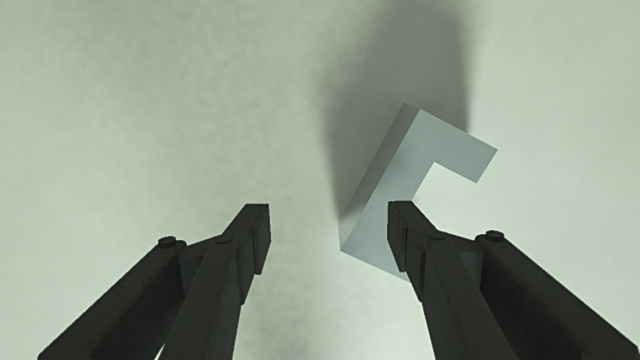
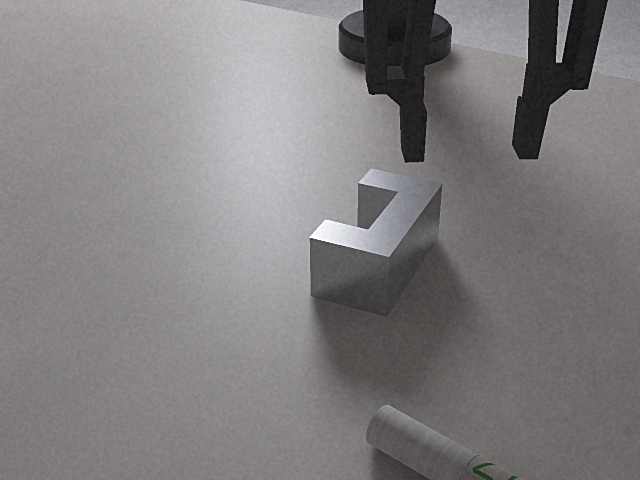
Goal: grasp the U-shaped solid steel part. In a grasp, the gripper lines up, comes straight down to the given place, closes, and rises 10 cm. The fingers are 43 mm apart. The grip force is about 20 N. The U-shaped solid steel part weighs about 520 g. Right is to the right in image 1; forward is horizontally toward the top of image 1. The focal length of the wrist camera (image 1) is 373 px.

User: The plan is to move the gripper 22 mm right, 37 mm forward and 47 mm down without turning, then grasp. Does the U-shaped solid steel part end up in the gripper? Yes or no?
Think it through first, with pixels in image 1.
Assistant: Open fingertips: (329, 108) and (422, 106)
Their height above the table: 18 mm
Way in: a finger hits the U-shaped solid steel part at (431, 126).
Answer: No
